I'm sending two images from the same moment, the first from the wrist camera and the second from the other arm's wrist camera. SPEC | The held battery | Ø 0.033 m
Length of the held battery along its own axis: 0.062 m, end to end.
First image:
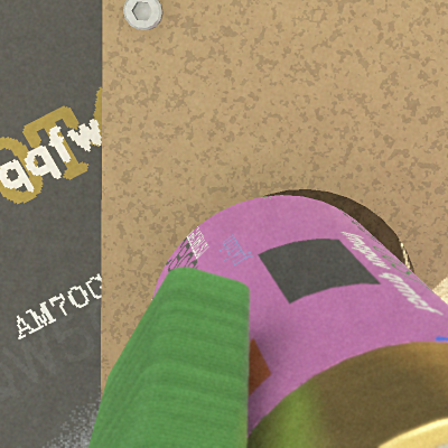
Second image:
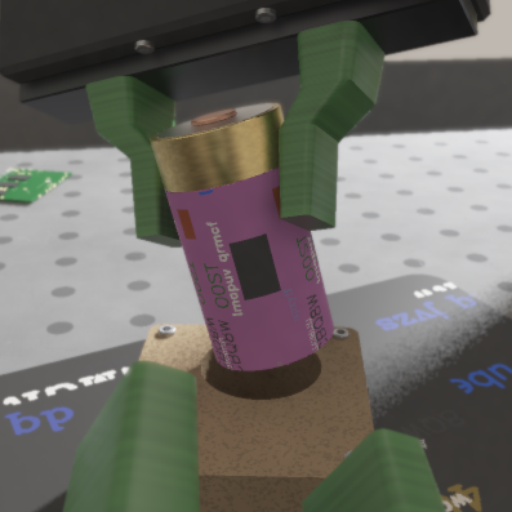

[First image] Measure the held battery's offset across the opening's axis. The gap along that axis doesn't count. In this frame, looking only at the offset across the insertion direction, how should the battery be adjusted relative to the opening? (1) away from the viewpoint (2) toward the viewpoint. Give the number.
1
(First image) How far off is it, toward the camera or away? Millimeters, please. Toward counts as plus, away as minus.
+1 mm
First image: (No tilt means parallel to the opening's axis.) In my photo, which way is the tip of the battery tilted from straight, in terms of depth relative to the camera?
Toward the camera
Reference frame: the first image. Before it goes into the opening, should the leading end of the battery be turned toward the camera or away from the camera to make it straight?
away
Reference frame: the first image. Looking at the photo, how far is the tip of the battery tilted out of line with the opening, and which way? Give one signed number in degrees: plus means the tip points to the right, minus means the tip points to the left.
-15°
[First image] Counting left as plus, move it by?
-4 mm
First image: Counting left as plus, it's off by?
4 mm
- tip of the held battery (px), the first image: (275, 312)
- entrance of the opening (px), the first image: (303, 303)
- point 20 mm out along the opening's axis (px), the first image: (303, 348)
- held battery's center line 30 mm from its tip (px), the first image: (338, 419)
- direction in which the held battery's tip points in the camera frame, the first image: [-0.34, -0.24, 0.91]
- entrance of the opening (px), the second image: (261, 364)
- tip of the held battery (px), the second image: (274, 341)
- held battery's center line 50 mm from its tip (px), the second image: (226, 163)
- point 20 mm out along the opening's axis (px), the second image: (261, 300)
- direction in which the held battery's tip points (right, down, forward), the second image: [0.24, 0.92, 0.32]
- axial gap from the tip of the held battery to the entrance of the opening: 8 mm
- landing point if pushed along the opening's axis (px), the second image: (274, 366)
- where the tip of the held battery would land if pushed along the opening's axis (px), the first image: (277, 296)
